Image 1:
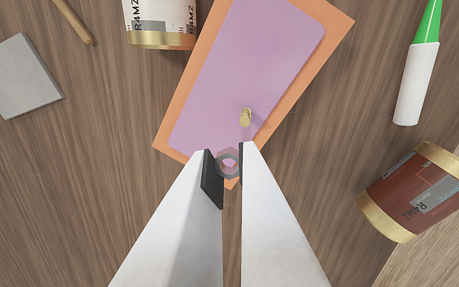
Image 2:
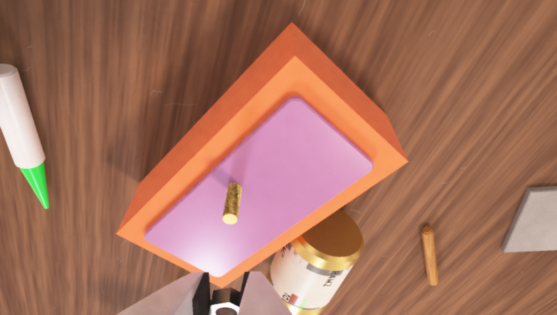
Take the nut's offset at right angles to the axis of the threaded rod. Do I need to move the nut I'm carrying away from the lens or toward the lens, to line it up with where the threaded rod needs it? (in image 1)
I need to move it toward the lens.
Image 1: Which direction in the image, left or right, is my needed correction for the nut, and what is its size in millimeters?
Right, 1.9 mm
